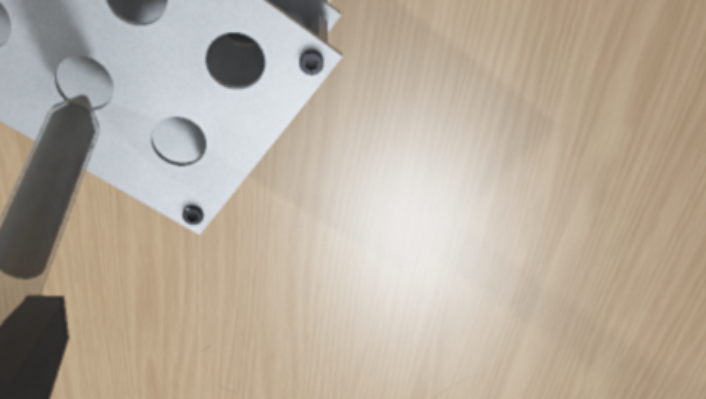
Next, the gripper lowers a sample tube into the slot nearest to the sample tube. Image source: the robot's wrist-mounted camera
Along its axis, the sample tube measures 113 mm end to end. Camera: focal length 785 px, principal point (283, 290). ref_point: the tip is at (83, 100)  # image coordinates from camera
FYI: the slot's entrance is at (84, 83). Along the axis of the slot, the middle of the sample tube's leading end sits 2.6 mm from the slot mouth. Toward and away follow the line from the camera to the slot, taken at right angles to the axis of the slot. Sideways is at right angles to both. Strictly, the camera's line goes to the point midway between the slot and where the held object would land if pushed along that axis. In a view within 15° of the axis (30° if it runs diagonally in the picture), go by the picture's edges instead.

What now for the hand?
Tilt the sample tube's tail end 2.8° left and 2.8° closer to the camera, pivoting on its tip. Move the sample tube 1.6 mm left and 2.9 mm closer to the camera. Then push it straight in.
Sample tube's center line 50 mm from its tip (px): (33, 221)
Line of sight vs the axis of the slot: 30.2°
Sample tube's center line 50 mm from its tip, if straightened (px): (26, 208)
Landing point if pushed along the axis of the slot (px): (85, 95)
